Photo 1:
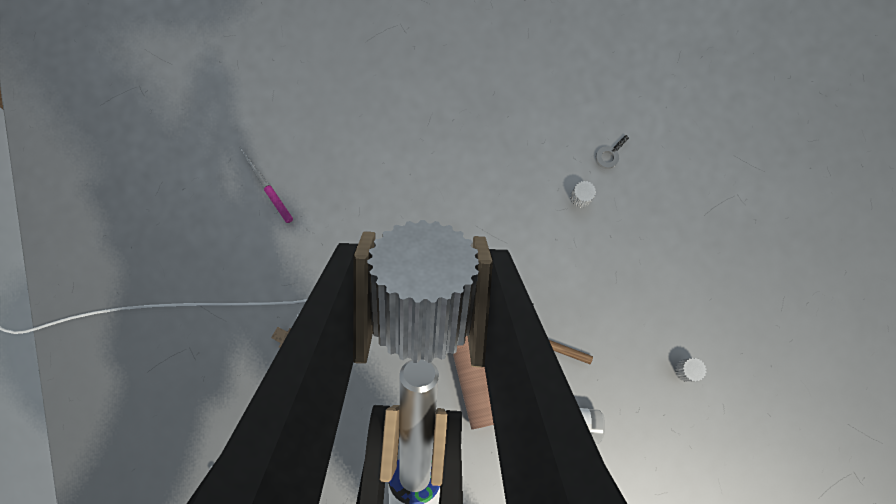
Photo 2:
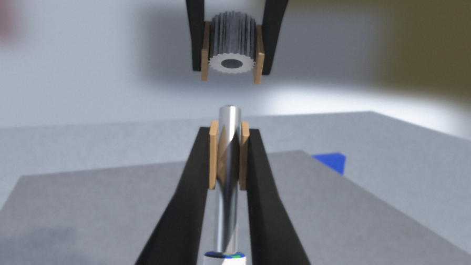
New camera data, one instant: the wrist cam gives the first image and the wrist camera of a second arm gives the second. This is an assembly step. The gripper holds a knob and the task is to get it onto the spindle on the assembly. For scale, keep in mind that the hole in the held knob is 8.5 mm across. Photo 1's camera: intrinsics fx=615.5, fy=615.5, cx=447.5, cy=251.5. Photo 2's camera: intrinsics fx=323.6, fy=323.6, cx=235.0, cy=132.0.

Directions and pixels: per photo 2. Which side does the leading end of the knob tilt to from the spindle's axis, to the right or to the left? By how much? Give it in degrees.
Left, 0.1°
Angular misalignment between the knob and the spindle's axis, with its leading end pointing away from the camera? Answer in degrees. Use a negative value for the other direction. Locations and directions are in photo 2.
+0.1
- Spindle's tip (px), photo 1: [419, 372]
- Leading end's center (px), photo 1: [421, 320]
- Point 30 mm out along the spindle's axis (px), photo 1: [423, 278]
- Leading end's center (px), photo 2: [231, 63]
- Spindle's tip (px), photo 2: [230, 107]
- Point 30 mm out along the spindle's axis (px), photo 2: [233, 35]
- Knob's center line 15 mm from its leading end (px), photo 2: [233, 29]
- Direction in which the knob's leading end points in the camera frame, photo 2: [-0.03, 0.97, -0.22]
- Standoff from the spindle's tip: 17.8 mm
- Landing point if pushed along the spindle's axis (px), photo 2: [230, 107]
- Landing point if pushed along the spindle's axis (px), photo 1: [419, 372]
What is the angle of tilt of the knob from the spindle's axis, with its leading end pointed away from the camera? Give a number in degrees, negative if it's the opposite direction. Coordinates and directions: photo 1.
+0.1
